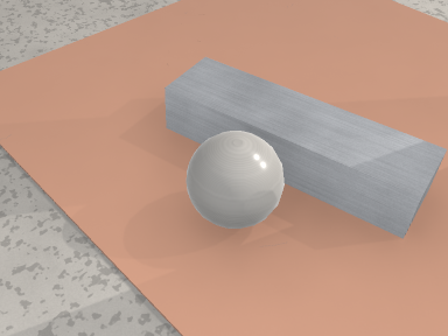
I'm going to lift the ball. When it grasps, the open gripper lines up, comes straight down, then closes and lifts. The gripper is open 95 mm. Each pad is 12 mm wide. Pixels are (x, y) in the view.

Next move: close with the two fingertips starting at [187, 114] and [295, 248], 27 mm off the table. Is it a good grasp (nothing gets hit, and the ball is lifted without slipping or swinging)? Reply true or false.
true
